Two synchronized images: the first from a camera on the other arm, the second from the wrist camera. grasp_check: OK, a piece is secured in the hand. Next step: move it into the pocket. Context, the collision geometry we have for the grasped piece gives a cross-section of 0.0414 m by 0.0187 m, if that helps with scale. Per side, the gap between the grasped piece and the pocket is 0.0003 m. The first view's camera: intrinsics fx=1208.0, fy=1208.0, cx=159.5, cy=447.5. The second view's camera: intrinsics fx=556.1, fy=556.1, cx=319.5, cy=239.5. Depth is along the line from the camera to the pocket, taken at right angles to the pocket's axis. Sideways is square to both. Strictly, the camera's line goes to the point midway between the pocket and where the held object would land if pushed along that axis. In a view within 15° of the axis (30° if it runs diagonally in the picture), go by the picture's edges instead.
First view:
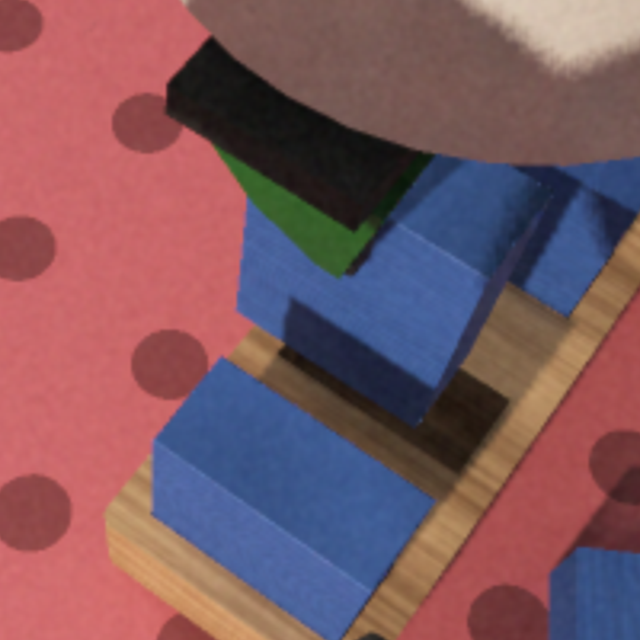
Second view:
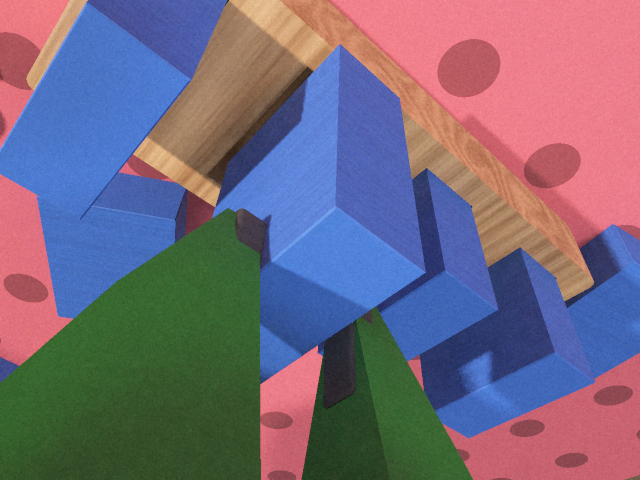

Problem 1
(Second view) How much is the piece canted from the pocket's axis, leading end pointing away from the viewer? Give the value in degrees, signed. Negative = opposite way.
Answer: 1
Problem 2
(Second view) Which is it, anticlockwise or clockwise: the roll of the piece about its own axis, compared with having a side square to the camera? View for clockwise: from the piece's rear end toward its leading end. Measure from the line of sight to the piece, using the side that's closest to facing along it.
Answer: Clockwise
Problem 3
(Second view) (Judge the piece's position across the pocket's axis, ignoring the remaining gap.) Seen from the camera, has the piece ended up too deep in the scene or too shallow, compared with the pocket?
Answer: Too shallow
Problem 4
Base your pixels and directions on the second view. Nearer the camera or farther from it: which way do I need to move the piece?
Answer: Farther from it.
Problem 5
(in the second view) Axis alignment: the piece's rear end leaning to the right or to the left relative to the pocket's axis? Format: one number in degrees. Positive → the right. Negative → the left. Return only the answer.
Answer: 0
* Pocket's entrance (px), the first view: (393, 376)
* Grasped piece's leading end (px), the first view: (350, 334)
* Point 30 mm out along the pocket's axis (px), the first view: (425, 304)
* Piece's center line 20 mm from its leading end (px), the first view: (365, 284)
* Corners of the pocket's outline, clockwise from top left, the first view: (331, 284), (511, 399), (458, 474), (276, 354)
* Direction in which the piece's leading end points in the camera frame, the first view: [0.01, 0.36, 0.93]
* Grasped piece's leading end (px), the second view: (309, 131)
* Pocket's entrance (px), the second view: (282, 147)
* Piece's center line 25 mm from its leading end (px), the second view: (303, 192)
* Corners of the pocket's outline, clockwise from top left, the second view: (307, 66), (366, 117), (262, 212), (206, 175)
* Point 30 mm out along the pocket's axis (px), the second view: (271, 222)
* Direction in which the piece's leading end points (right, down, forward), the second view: [0.04, -0.66, 0.75]
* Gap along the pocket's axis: 5.3 mm
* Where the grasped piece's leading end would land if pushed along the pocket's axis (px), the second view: (310, 119)
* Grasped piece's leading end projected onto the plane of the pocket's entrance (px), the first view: (346, 346)
